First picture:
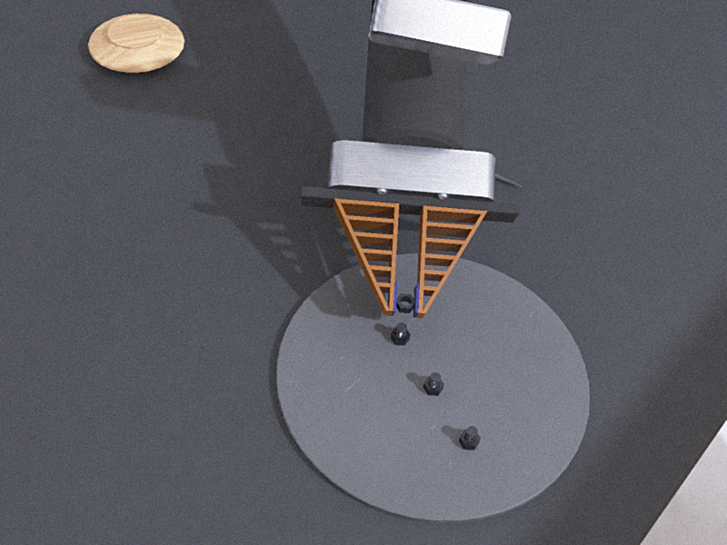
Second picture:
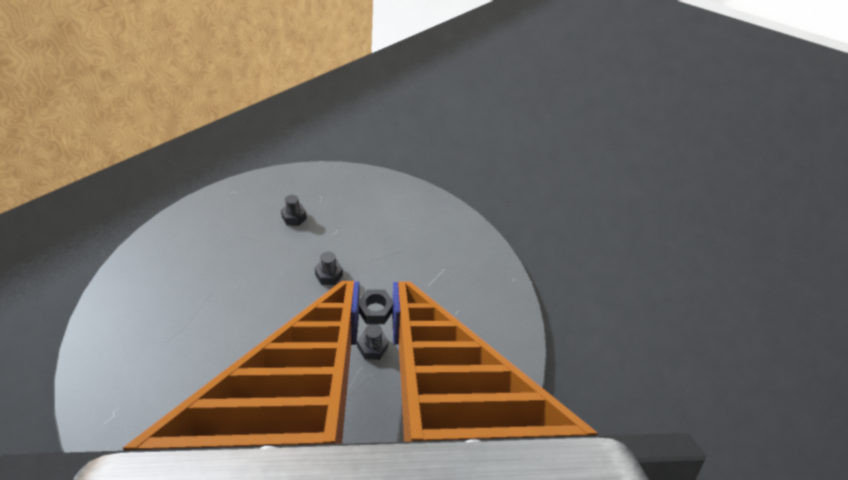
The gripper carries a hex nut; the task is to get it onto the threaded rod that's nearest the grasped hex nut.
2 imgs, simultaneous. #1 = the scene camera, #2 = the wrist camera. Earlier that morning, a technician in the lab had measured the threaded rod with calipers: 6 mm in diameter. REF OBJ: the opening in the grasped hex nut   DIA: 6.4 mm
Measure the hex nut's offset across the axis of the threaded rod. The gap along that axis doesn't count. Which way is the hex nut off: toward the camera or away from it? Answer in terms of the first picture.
Away from the camera, 3 mm.
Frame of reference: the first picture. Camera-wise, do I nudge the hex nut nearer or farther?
nearer
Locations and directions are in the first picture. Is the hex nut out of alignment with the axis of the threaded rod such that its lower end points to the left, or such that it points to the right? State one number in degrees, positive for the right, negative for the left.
-2
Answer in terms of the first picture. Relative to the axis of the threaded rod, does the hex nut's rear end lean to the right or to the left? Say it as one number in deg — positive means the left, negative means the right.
-2
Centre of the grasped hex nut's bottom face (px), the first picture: [404, 306]
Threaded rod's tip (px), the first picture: [401, 326]
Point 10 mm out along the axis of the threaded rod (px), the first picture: [403, 315]
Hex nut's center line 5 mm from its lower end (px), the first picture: [405, 301]
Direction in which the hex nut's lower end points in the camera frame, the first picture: [-0.09, 0.60, 0.80]
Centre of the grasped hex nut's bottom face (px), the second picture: [375, 311]
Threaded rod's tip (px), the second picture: [373, 330]
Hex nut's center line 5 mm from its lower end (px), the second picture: [375, 302]
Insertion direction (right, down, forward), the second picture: [-0.12, 0.68, 0.73]
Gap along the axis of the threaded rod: 15 mm
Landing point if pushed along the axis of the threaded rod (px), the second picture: [373, 337]
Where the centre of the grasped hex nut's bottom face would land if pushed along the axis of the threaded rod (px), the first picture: [401, 322]
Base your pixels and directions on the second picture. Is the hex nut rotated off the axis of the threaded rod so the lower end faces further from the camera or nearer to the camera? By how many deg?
Nearer, 2 degrees
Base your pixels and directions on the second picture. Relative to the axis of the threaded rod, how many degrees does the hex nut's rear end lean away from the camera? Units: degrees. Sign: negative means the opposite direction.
2
